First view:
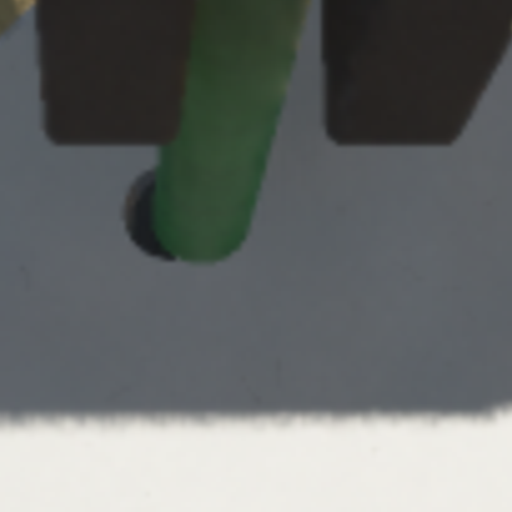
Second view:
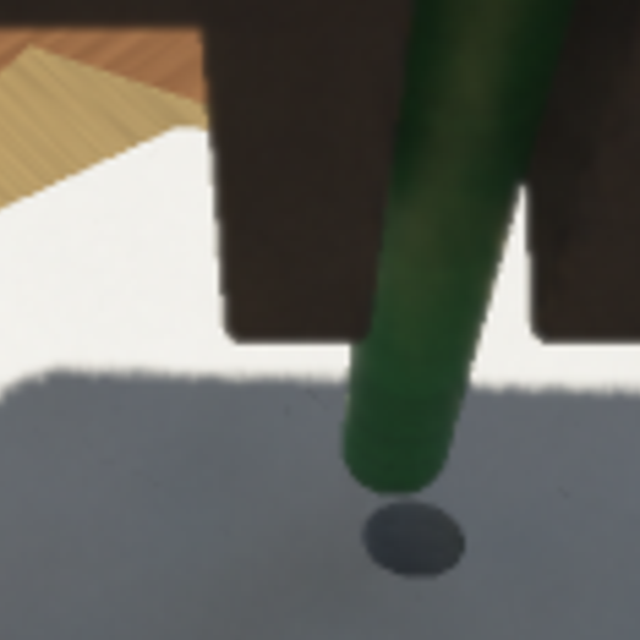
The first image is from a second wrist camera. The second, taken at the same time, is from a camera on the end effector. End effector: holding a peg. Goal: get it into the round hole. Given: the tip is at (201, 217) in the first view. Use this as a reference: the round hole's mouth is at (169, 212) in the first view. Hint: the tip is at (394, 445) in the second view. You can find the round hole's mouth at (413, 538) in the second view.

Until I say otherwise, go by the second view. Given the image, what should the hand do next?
Tilt the peg's top 23 degrees to the far side, pivoting on its tip. Move the peg 3.1 mm right. Then slide it straight in.
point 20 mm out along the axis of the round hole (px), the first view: (167, 205)
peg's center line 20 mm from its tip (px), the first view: (221, 107)
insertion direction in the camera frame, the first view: [0.07, -0.21, 0.98]
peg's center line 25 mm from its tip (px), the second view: (423, 293)
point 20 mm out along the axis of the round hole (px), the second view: (449, 362)
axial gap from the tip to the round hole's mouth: 10.3 mm
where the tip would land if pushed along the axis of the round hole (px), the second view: (379, 531)
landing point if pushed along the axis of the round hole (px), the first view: (200, 220)
